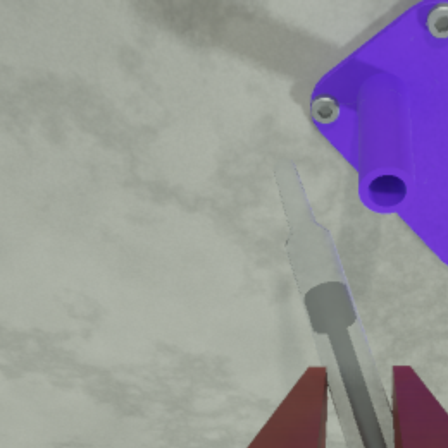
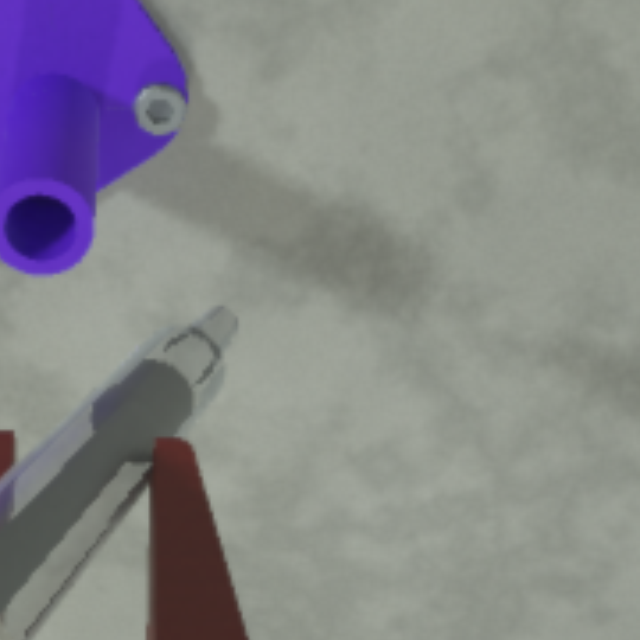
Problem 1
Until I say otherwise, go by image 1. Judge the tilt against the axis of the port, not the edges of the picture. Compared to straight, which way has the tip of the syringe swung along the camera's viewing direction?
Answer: Toward the camera

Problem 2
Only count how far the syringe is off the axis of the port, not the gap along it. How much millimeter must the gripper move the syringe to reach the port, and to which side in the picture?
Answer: 20.9 mm to the right

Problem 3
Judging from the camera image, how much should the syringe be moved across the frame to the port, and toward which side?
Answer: 20.9 mm toward the right

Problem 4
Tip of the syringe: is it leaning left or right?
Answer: Left.

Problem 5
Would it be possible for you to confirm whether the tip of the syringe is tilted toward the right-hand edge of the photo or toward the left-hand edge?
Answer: It is tilted toward the left-hand edge.

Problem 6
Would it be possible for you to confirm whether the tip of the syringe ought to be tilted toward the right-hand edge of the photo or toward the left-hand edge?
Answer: It ought to be tilted toward the right-hand edge.

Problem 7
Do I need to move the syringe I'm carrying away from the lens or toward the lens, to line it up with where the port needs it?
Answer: I need to move it away from the lens.

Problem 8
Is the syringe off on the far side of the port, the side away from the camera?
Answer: No

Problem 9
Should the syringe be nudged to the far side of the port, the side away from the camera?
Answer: Yes
